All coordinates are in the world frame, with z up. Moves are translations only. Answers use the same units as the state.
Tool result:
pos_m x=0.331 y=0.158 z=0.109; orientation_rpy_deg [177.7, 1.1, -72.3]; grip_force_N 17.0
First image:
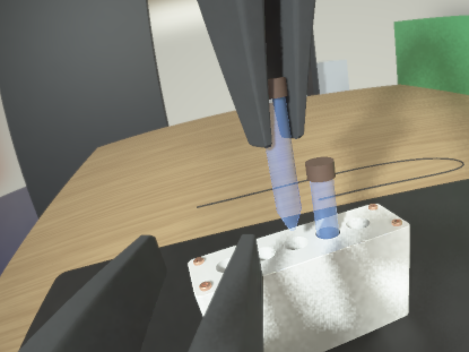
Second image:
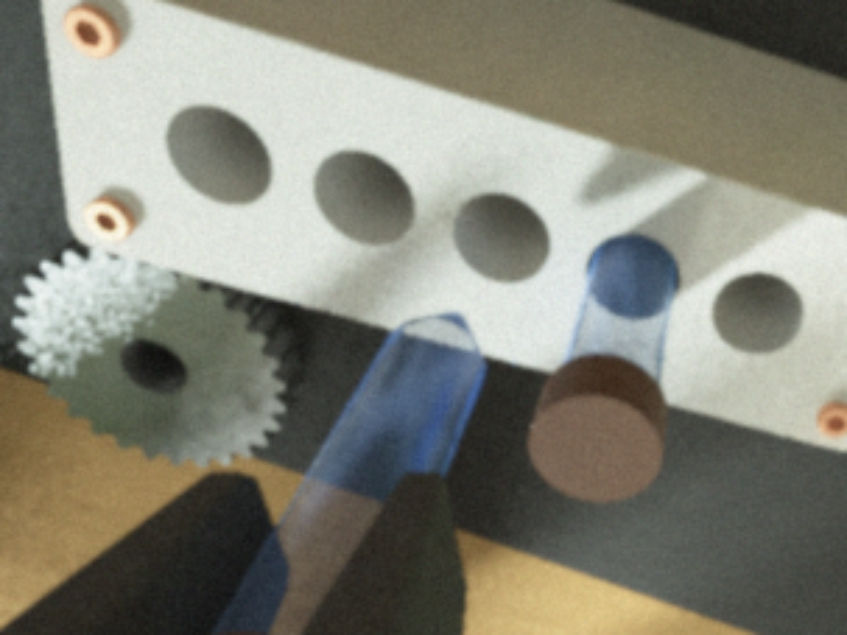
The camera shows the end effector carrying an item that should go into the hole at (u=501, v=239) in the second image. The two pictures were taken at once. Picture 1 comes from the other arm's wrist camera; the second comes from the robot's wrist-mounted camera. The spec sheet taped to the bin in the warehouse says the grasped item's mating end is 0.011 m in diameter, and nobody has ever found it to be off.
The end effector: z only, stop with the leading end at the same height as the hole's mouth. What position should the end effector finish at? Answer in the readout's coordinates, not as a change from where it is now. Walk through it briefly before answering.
Now at x=0.331 y=0.158 z=0.109
Move by x=0.000 y=0.000 z=-0.011
x: 0.331 + 0.000 = 0.331
y: 0.158 + 0.000 = 0.158
z: 0.109 - 0.011 = 0.098
Answer: x=0.331 y=0.158 z=0.098
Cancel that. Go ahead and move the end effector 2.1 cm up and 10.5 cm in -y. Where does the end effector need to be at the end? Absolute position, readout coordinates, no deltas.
x=0.331 y=0.053 z=0.130
